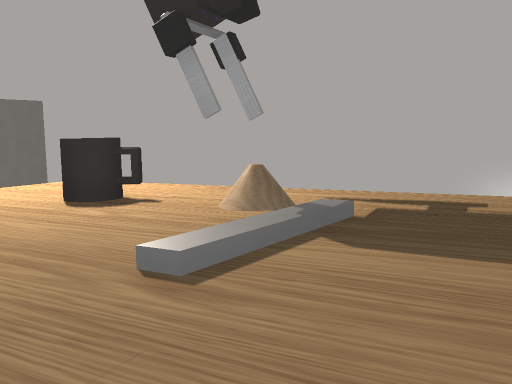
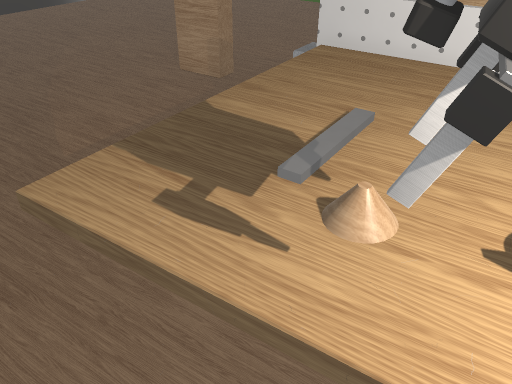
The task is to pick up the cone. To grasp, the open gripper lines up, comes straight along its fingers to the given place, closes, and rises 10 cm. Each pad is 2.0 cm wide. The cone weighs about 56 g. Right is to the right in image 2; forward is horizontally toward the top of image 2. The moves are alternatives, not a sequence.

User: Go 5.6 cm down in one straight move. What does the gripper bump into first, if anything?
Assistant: Nothing

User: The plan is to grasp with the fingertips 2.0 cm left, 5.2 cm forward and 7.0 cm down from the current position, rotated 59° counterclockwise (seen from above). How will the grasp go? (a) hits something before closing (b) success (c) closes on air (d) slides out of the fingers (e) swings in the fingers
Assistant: d

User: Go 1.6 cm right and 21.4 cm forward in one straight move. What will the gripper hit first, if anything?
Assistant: Nothing

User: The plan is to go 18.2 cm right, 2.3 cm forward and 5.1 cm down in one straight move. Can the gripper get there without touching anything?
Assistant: No

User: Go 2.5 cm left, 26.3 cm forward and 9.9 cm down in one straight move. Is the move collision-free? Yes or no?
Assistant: No

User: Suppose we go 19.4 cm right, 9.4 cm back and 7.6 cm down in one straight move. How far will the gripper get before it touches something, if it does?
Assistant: About 14.8 cm
